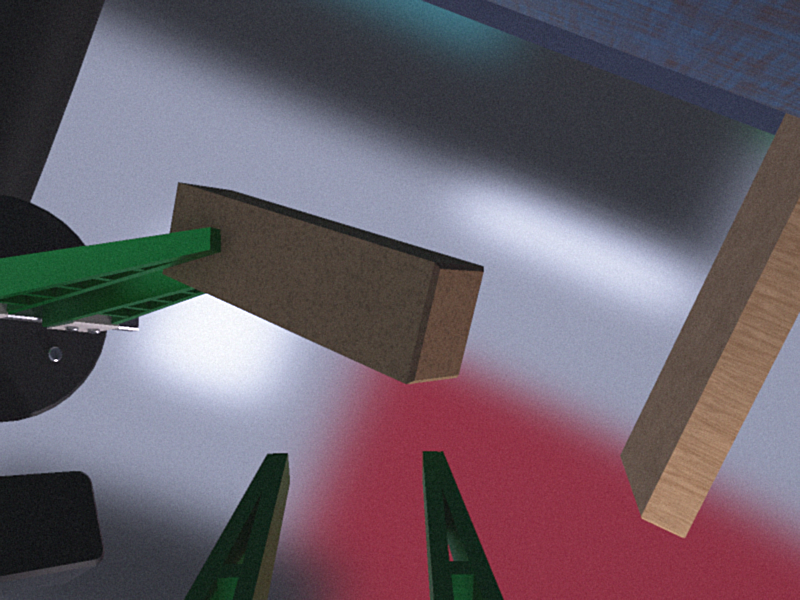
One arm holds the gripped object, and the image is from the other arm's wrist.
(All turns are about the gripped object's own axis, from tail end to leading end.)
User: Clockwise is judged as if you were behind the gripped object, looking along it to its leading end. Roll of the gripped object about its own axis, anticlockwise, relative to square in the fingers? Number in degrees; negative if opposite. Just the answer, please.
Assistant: -7.0

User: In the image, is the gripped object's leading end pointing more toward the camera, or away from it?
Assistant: Toward

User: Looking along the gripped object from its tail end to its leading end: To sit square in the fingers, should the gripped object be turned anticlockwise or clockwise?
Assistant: Anticlockwise
